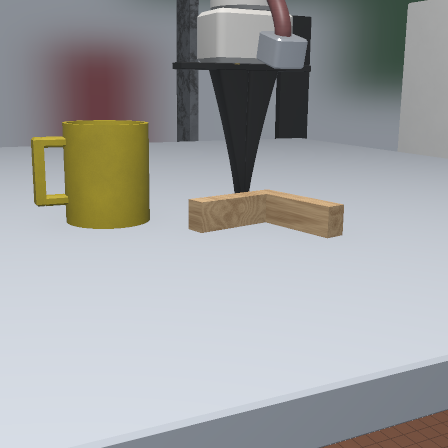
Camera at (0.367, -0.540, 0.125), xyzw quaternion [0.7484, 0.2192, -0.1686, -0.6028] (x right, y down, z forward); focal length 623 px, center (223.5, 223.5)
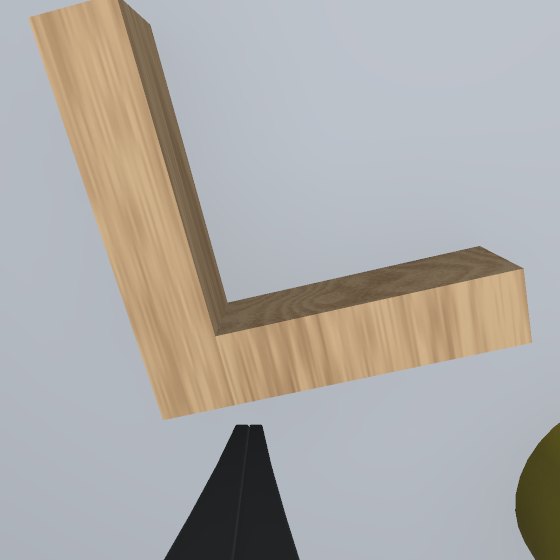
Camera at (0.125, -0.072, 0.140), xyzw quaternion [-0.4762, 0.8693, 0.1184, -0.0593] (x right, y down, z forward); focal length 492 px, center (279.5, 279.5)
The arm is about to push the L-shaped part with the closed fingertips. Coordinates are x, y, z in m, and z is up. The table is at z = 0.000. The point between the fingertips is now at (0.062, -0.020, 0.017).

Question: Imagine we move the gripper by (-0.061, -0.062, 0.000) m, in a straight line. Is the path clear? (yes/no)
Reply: no
